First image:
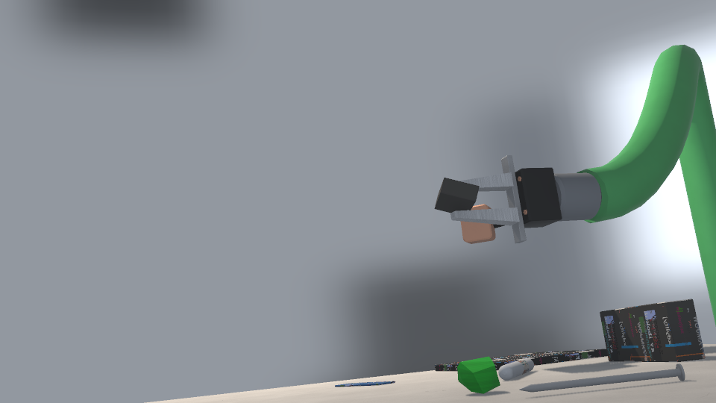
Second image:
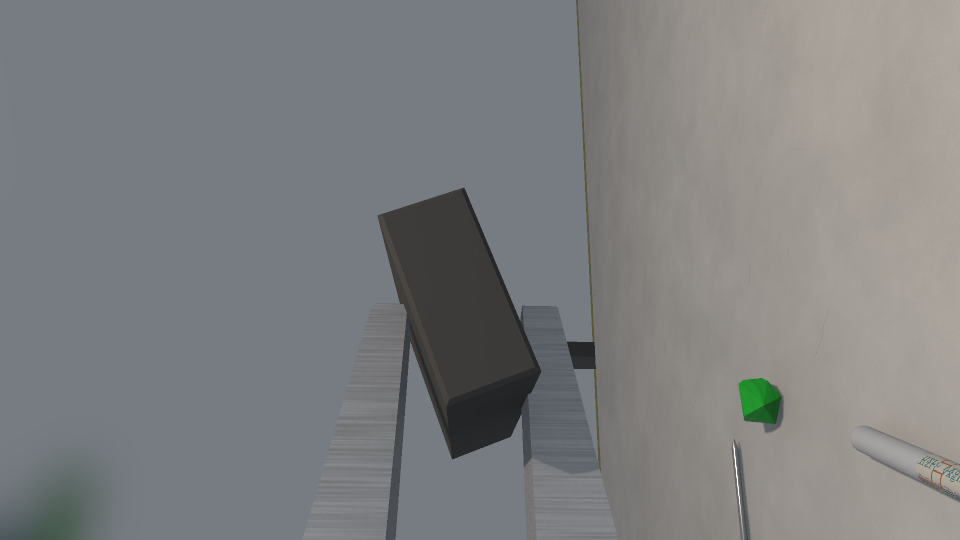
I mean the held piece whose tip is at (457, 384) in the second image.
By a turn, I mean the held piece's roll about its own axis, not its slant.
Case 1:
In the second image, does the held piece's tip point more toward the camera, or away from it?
Away
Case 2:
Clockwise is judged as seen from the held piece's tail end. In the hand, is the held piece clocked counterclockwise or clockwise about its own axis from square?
Counterclockwise
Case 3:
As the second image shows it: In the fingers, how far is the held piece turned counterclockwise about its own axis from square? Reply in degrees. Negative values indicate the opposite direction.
21
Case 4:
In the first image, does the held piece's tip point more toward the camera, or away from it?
Toward
